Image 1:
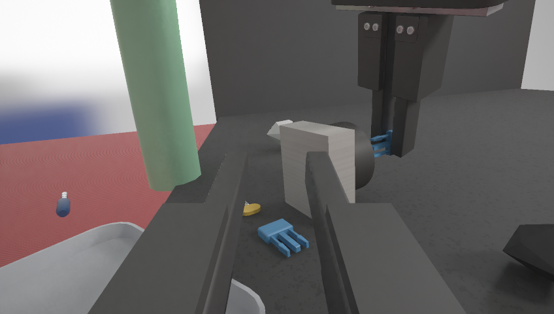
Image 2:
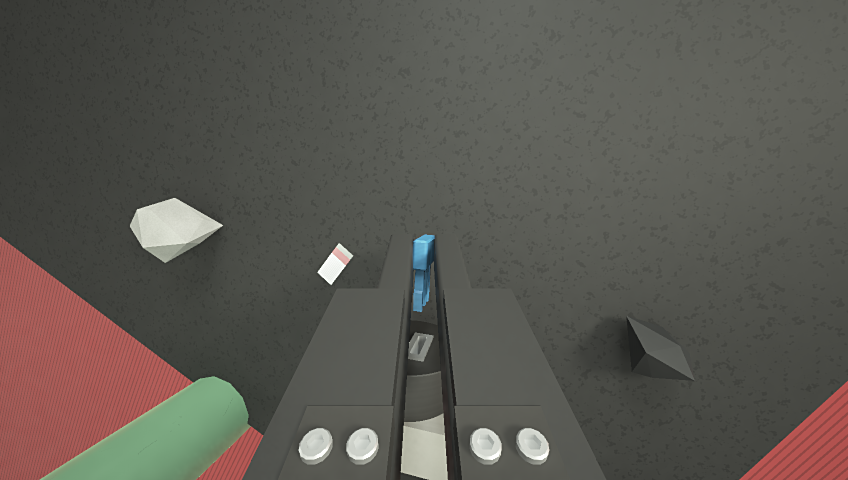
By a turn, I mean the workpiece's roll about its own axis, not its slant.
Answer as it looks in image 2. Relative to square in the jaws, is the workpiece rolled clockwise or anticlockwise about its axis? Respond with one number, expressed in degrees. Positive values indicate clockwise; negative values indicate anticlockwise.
+13
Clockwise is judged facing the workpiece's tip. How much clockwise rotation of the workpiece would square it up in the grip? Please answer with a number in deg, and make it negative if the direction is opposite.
+13
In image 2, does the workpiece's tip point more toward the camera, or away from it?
Away
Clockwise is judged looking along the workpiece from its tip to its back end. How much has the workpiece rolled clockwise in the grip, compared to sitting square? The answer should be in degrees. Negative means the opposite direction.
-13
